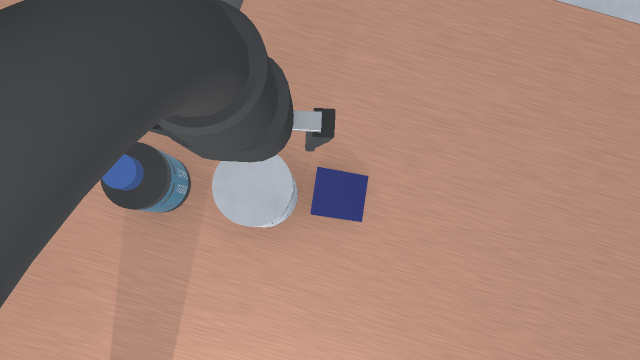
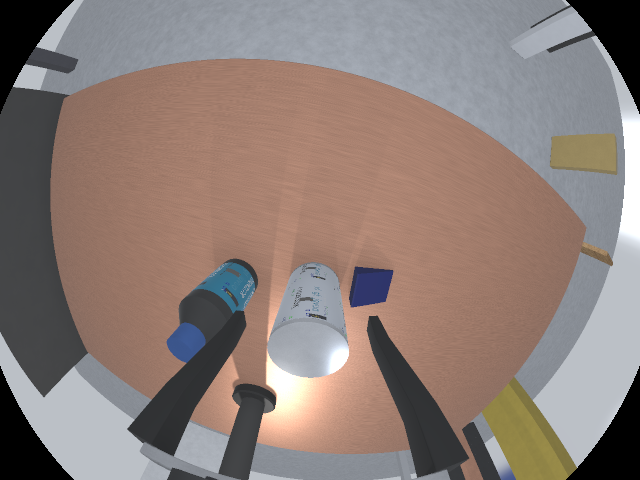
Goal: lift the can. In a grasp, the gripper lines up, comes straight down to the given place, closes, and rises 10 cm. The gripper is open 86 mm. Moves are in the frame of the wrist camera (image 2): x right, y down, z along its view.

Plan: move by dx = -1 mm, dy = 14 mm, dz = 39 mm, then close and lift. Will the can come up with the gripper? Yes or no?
Yes

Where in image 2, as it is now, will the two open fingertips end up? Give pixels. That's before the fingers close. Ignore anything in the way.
[259, 318] and [356, 321]

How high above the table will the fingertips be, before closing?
94 mm

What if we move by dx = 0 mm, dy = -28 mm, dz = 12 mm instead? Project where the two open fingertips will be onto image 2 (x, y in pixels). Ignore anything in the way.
[248, 277] and [365, 281]

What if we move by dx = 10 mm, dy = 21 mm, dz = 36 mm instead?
[270, 327] and [368, 329]

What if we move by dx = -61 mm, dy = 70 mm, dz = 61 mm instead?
[219, 352] and [293, 361]

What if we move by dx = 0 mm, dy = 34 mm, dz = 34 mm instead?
[261, 340] and [357, 344]

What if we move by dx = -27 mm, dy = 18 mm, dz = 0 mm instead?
[215, 336] and [328, 347]

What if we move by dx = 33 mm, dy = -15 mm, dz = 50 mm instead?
[298, 285] and [391, 286]

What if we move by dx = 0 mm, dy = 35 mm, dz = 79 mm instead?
[271, 323] and [350, 326]
